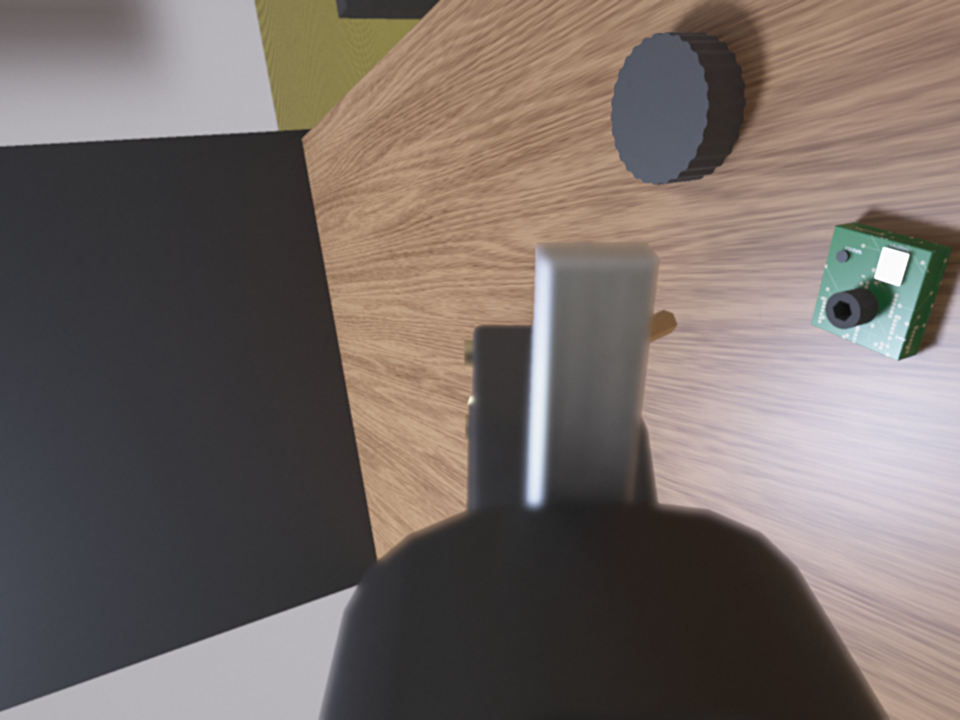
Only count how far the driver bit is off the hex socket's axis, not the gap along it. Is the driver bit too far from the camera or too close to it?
Too close to the camera, by 3.7 mm.

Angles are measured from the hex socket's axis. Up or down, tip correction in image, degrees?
Down 9°

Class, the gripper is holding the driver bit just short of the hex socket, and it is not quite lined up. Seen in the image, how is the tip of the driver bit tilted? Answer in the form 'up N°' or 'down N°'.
up 9°

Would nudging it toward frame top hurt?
Yes
